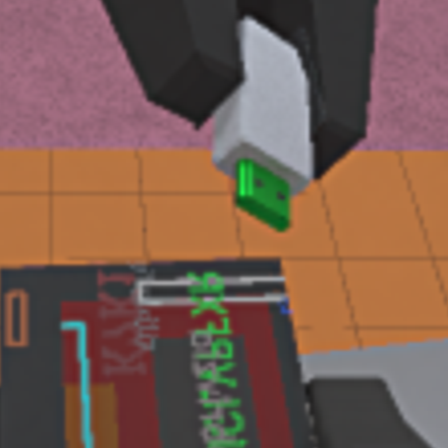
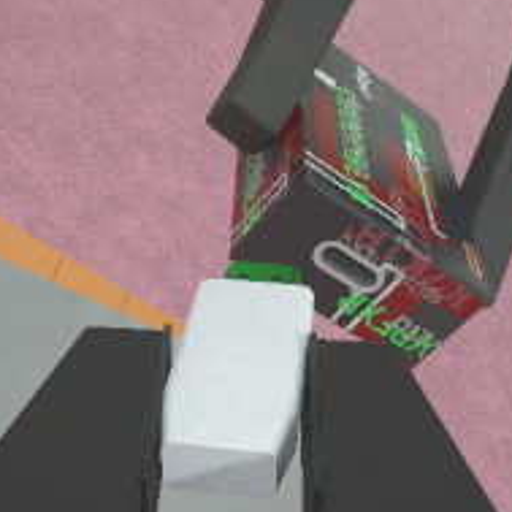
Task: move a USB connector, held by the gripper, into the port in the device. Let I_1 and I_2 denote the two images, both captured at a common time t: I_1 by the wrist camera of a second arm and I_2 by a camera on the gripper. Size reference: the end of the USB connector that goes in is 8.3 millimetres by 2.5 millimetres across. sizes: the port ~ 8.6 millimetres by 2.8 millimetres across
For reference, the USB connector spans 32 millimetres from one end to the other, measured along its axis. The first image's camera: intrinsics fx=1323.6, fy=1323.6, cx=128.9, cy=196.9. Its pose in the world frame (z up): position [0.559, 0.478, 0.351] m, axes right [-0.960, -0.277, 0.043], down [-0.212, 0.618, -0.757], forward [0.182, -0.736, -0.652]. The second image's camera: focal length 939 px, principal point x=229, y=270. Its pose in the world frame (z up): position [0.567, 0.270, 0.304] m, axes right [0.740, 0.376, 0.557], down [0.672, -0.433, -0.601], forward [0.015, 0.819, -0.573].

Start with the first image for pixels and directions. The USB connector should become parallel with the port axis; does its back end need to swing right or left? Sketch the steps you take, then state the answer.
Tip at x=263, y=215
30 mm back along its center line: x=260, y=55
If it were straight, that would be at x=233, y=53
The difference has a component of 26.4 px right
At about 7.39 px/mm, that's 26.4 / 7.39 = 3.6 mm
Its back end leans asin(3.6 / 30) = 7° that way, so its tip points left
=> left

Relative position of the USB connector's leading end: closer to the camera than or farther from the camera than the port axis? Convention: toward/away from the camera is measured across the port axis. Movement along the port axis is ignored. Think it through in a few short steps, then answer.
The first image: tip at x=263, y=215, port at x=162, y=298
The second image: tip at x=263, y=271, port at x=349, y=267
Let g be the gap along the axis, d the offset away from the first image's camera, and s the offset to the right in the first image
s ≈ 13.0 mm
In the first image it looks 8.6 mm out along the axis: 0.78 g - 0.63 d + 0.03 s = 8.6
In the second image it looks -0.5 mm out along the axis: 0.58 g + 0.48 d - 0.67 s = -0.5
Solving: g = 12.3 mm, d = 2.2 mm
=> farther

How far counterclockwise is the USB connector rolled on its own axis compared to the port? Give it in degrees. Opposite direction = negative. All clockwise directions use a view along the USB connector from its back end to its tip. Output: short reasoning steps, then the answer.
Across its tip, its midline runs from x=237, y=200 to x=289, y=230
Matched to the port, that would run from x=229, y=213 to x=297, y=217
So it's rolled about 36° counterclockwise
=> +36

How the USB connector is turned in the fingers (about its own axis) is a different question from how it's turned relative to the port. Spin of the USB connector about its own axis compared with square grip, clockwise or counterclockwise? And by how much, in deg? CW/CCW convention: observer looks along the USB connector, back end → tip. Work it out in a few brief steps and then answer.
Across its tip, its midline runs from x=237, y=200 to x=289, y=230
Square in the fingers, that would run from x=237, y=200 to x=289, y=229
So it's rolled about 2° counterclockwise
=> 2 degrees counterclockwise

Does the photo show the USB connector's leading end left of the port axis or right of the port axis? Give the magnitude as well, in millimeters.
13.0 mm right
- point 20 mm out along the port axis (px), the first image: x=149, y=172
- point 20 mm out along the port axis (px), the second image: x=360, y=372
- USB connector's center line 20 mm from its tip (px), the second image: x=238, y=382
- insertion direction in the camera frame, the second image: [0.04, -0.58, 0.82]
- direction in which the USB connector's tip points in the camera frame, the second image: [0.15, -0.52, 0.84]
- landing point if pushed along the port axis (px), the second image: x=265, y=213
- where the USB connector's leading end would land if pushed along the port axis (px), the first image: x=278, y=294
